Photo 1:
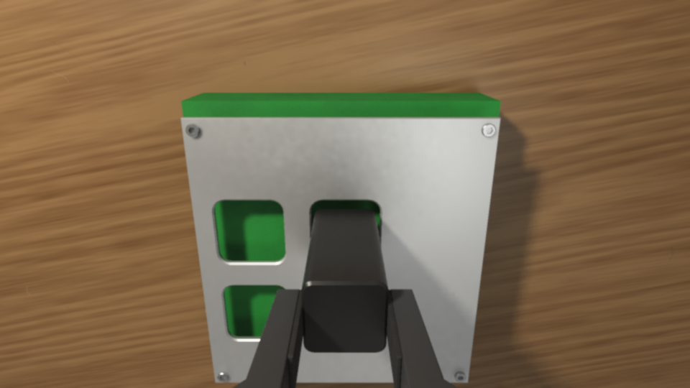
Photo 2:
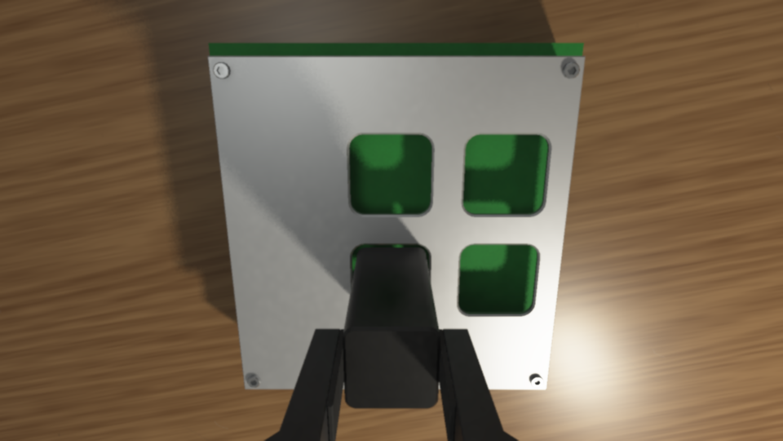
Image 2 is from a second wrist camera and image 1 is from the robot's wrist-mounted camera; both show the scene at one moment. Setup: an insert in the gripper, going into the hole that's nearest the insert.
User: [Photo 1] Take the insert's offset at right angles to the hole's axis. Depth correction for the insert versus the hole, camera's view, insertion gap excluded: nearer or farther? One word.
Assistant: nearer

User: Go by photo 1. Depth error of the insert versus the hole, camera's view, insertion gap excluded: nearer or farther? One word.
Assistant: farther

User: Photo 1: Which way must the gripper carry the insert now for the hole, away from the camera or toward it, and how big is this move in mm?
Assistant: Toward the camera, 2 mm.
